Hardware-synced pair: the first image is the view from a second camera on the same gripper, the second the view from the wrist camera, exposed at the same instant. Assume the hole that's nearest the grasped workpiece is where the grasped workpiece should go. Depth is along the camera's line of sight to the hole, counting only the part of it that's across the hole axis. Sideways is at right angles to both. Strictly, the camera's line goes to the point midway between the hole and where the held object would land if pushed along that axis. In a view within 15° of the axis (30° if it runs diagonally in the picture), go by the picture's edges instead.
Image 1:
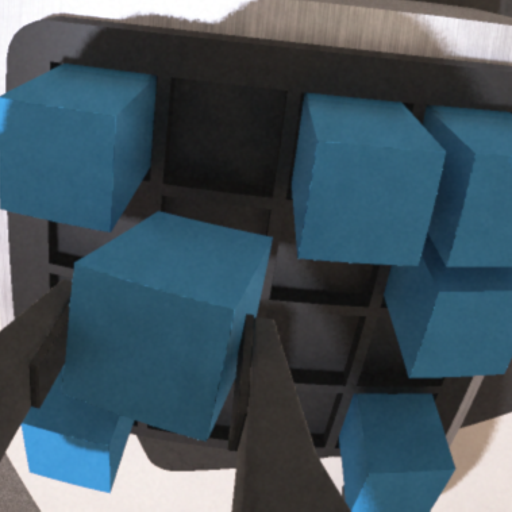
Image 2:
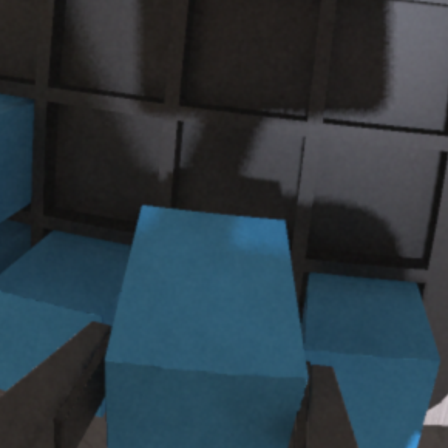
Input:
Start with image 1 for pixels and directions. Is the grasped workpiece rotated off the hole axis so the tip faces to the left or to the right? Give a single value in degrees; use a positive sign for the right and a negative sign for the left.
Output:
10
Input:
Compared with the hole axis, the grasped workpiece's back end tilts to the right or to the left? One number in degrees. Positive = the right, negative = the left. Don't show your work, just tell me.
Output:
-10
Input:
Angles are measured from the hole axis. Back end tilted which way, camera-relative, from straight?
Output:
Toward the camera.
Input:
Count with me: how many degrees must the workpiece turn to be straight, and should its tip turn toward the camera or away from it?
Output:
11 degrees, toward the camera.
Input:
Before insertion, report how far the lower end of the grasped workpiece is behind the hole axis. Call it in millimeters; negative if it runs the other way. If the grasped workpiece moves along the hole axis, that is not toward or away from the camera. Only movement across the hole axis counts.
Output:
-9
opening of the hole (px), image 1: (210, 249)
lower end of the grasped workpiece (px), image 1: (204, 278)
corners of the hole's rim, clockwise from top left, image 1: (161, 195), (271, 209), (257, 298), (155, 284)
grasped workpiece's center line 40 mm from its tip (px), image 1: (146, 349)
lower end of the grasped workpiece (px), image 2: (206, 270)
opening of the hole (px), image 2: (234, 190)
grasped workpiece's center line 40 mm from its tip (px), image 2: (199, 416)
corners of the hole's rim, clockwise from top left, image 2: (177, 120), (305, 136), (290, 256), (168, 239)
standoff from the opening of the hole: 29 mm
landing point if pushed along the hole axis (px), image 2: (228, 223)
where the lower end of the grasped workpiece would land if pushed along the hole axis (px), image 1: (216, 224)
